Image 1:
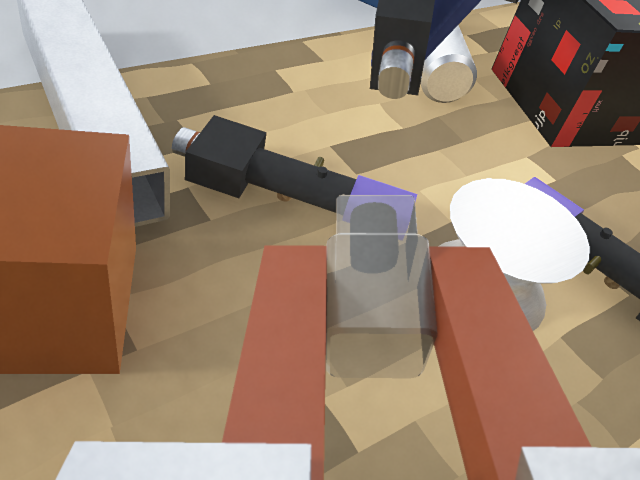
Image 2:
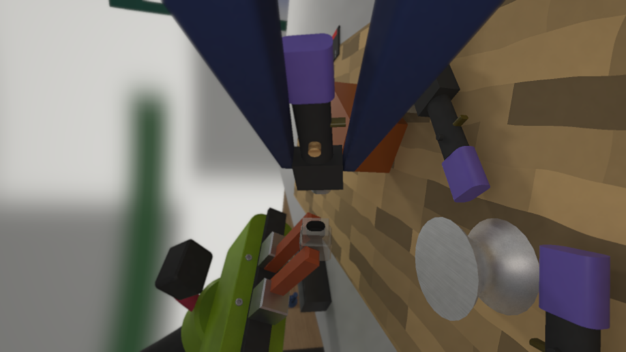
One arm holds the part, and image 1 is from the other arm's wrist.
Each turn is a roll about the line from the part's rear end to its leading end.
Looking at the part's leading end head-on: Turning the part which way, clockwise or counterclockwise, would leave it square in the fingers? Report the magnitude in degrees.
Counterclockwise, 1°

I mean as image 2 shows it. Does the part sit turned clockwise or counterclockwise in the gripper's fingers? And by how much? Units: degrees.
Counterclockwise, 1°

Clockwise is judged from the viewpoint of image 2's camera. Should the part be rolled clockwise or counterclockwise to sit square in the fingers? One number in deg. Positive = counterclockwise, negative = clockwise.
-1
